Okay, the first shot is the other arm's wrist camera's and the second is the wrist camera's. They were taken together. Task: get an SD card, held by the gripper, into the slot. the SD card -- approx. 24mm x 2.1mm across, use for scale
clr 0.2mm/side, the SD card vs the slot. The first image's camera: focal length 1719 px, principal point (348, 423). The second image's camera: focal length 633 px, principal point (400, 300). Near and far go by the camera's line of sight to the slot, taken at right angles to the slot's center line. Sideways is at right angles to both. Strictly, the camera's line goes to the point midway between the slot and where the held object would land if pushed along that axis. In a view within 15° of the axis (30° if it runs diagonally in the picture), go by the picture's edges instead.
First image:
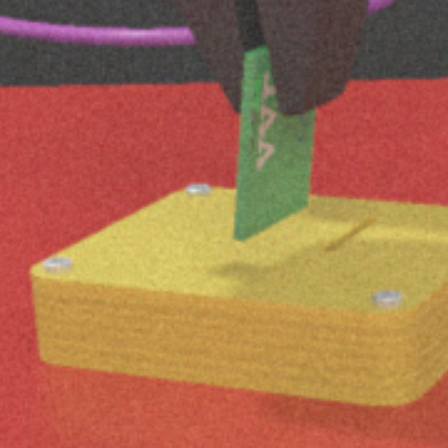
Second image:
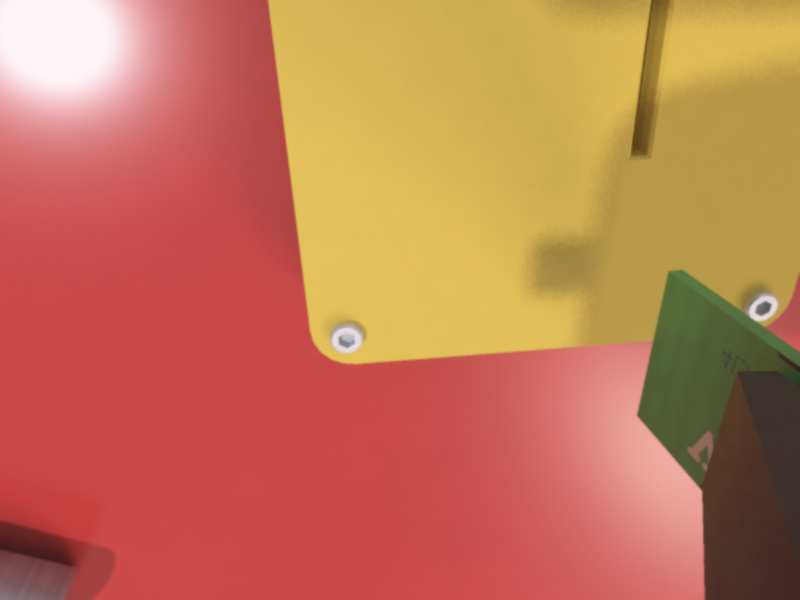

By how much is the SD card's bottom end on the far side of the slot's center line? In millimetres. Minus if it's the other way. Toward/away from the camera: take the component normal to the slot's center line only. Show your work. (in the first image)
The first image: leading end at (271, 223), slot at (350, 233)
The second image: leading end at (657, 346), slot at (652, 65)
Let g be the gap along the axis, d the offset away from the first image's camera, and s the offset to the right in the first image
s ≈ -14.5 mm
In the first image it looks 2.2 mm out along the axis: 0.96 g + 0.28 d + 0.01 s = 2.2
In the second image it looks 17.0 mm out along the axis: 0.44 g - 0.63 d + 0.64 s = 17.0
Solving: g = 12.1 mm, d = -33.2 mm
=> -33.2

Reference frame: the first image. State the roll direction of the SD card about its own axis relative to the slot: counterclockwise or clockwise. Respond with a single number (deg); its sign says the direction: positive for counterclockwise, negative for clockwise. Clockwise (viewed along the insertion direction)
-2

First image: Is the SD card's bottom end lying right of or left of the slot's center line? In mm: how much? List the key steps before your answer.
Leading end at (271, 223), slot at (350, 233)
Gap along the axis ≈ 12.0 mm
Pushed straight in, it lands at (275, 288)
Its miss has a component of 77.7 px left
Scale that way ≈ 5.36 px/mm
Offset = 77.7 / 5.36 = 14.5 mm
=> Left, 14.5 mm

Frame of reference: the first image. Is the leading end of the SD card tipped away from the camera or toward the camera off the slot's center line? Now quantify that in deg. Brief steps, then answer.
If it were straight, the SD card would be seen about 74° from end-on
It's seen about 71° from end-on
Its back end leans 74 - 71 = 3° toward the camera, so its leading end points away from the camera
=> Away, 3°

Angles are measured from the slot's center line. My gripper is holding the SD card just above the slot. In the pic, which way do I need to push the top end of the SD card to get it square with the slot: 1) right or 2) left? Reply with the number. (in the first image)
2

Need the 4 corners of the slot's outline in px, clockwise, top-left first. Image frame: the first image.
(319, 249), (368, 216), (379, 217), (330, 251)

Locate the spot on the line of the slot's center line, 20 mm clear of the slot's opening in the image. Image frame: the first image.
(346, 132)

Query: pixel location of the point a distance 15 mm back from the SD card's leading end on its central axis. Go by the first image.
(277, 140)

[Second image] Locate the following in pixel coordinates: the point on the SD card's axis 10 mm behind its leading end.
(701, 387)

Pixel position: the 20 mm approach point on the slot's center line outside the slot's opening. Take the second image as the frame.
(735, 93)

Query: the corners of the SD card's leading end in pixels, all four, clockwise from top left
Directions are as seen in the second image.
(667, 270), (681, 268), (648, 412), (635, 414)

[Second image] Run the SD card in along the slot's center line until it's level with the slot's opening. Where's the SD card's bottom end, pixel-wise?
(624, 305)
